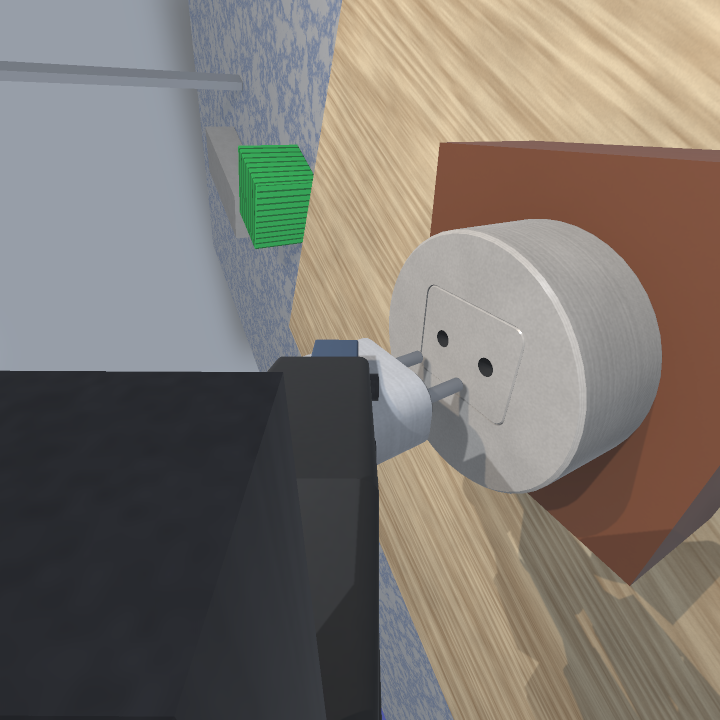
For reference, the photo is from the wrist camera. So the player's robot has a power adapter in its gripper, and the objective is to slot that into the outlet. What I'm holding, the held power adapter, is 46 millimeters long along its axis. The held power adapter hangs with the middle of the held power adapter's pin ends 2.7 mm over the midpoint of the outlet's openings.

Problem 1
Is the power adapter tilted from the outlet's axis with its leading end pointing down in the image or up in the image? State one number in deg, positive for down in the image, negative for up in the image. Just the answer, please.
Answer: -2
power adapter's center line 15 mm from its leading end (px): (401, 383)
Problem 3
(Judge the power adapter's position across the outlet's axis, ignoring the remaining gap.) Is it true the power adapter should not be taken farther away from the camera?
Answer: Yes
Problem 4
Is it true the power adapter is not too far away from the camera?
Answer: No
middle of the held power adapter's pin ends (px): (438, 369)
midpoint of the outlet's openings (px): (462, 352)
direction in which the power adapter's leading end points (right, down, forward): [0.85, -0.28, 0.44]
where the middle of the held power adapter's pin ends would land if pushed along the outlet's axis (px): (444, 367)
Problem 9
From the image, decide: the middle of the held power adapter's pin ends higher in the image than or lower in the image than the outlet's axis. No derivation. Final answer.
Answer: lower
